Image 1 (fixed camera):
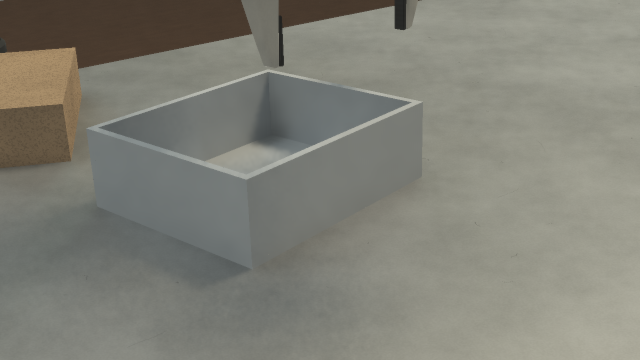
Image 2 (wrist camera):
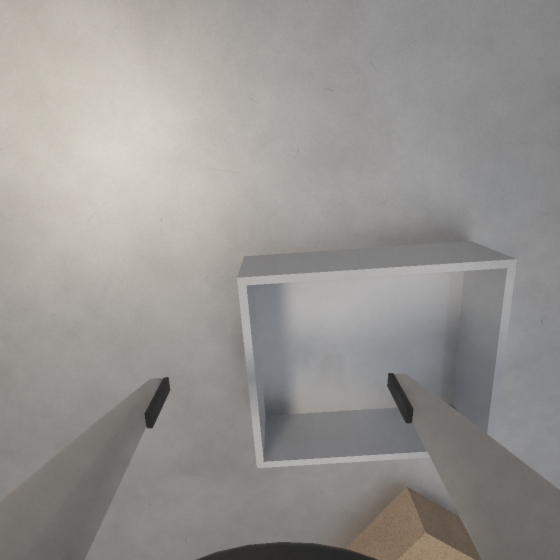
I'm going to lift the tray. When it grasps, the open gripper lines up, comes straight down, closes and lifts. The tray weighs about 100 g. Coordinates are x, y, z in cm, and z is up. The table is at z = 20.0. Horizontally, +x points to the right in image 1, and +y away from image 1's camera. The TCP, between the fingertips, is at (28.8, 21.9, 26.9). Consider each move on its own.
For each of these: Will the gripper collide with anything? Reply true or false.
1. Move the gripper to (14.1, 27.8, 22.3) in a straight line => true
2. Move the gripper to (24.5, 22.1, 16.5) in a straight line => true
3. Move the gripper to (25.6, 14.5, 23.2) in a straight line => true
